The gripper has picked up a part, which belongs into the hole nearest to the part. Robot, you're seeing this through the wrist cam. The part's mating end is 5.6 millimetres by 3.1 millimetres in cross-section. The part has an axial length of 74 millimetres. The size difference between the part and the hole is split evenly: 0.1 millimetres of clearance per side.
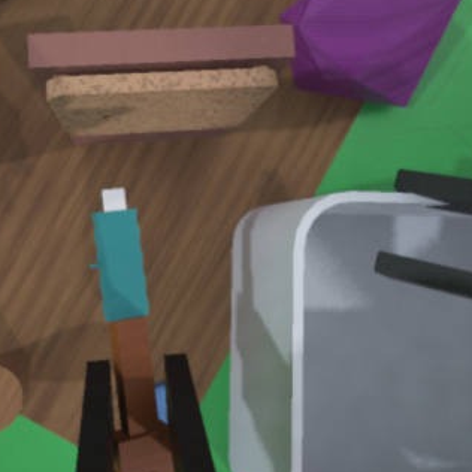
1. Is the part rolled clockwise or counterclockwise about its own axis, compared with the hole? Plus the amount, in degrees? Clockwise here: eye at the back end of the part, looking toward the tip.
Can't tell exactly from this view: somewhere between 44° clockwise and 13° clockwise. A closer look or another angle would help.

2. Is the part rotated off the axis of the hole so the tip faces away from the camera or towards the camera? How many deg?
away, 1°

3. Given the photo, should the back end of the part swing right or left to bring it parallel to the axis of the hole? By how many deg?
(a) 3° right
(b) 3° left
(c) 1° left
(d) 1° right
b

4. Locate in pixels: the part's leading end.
(111, 189)

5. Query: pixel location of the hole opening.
(113, 116)

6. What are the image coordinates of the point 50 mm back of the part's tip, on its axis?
(136, 396)

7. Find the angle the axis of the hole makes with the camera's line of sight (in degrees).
78°

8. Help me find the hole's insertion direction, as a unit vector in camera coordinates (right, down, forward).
[-0.07, -1.00, 0.07]

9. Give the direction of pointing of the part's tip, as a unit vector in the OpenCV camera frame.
[-0.13, -0.99, 0.08]

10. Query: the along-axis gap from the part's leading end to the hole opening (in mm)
19 mm

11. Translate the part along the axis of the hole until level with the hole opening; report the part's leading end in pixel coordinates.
(107, 114)

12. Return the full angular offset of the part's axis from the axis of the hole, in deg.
4°

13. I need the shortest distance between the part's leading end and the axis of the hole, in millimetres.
3 mm
